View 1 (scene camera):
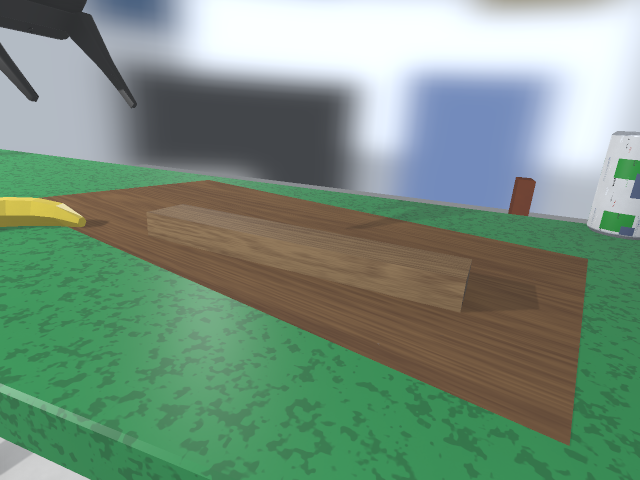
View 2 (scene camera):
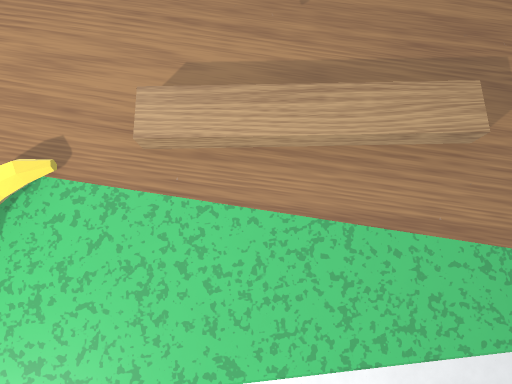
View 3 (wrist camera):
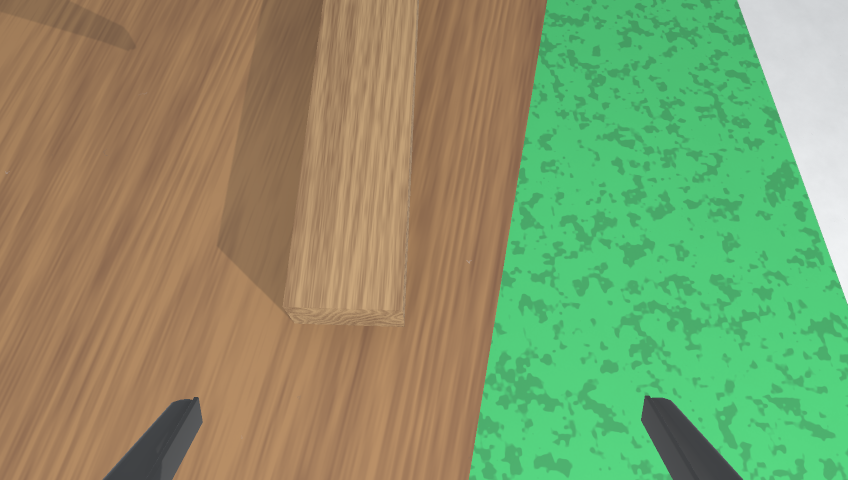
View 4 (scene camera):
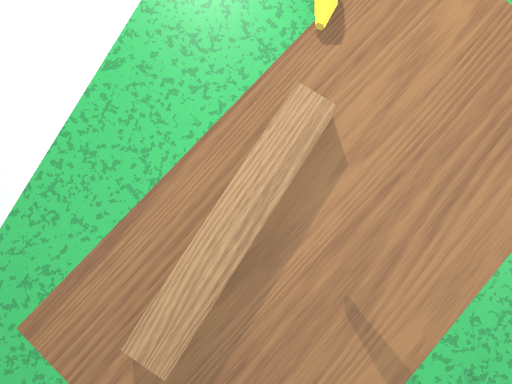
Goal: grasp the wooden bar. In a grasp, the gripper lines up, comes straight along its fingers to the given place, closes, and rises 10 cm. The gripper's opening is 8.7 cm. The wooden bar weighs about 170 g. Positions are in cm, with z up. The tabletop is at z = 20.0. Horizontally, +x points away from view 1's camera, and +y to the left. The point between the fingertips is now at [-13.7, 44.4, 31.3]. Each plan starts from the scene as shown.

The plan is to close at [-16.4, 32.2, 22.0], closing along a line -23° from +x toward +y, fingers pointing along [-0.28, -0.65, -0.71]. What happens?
It's held firmly, and lifts cleanly.

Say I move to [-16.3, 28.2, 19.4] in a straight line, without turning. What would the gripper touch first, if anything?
The table

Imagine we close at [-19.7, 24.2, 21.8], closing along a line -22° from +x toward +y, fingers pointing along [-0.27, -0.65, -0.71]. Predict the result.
It's held firmly, and lifts cleanly.
